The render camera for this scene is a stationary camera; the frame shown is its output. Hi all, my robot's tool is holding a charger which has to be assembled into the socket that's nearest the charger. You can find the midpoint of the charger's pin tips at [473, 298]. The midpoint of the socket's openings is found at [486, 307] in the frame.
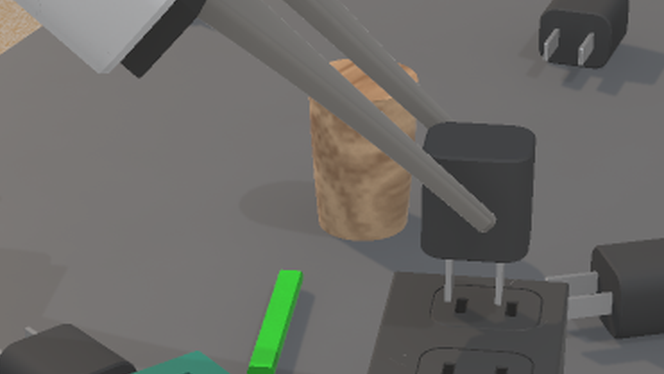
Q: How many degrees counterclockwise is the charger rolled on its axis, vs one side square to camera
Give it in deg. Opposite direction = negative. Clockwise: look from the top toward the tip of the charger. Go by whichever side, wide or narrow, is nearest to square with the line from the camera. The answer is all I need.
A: -4
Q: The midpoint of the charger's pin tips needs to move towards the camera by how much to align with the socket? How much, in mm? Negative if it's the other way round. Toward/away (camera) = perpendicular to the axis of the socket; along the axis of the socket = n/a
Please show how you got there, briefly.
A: Tip at [473, 298], socket at [486, 307]
Gap along the axis ≈ 2.4 mm
Pushed straight in, it lands at [473, 306]
Its miss has a component of 0.2 px away from the camera
Scale that way ≈ 1.91 px/mm
Offset = 0.2 / 1.91 = 0.1 mm
Answer: 0.1
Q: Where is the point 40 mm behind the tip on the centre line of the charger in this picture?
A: [479, 152]
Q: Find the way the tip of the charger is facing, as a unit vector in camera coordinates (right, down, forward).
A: [0.00, 0.83, 0.56]
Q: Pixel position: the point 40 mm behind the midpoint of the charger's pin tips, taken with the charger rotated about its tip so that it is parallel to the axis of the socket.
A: [479, 152]
